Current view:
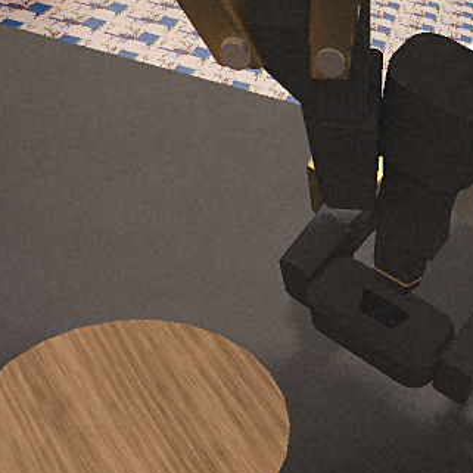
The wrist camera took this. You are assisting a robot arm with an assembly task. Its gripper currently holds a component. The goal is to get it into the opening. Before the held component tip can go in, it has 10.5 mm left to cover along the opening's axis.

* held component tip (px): x=392, y=280
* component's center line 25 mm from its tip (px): x=411, y=215
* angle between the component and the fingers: 8.8°
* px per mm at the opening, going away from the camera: 3.0
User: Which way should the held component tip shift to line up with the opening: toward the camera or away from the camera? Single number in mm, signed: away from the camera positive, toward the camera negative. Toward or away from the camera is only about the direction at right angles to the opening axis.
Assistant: -3.3
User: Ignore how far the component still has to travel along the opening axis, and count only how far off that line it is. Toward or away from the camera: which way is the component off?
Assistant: Away from the camera
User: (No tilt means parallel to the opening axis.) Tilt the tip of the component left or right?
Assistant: Right
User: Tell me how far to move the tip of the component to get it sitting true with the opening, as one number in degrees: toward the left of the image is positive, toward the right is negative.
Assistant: -7.9°
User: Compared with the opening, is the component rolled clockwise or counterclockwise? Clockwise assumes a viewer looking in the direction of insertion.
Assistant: counterclockwise
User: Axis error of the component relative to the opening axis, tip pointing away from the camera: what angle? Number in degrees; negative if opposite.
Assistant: -3.8
